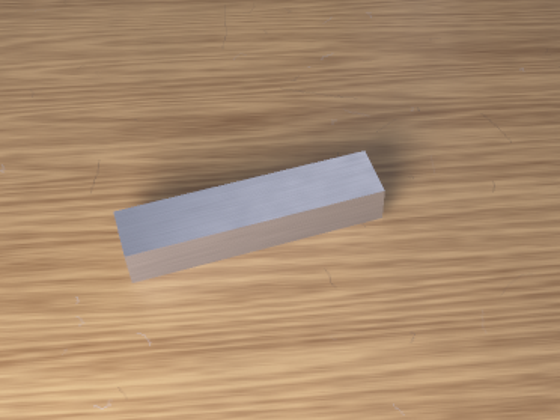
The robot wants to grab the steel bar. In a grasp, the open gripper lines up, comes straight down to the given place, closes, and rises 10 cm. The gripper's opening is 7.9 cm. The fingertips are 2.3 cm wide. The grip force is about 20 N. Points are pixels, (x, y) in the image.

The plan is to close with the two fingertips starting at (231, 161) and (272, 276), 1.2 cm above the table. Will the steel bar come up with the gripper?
Yes
